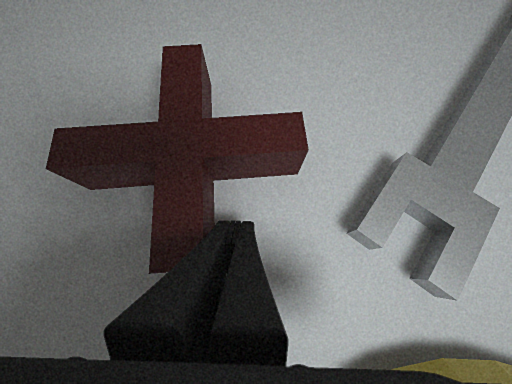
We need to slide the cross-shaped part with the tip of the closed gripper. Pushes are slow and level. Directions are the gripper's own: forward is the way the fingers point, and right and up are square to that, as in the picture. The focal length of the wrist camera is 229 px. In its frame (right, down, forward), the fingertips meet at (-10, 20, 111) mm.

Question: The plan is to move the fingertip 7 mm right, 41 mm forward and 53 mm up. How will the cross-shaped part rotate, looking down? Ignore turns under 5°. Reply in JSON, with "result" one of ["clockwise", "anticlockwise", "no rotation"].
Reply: {"result": "anticlockwise"}
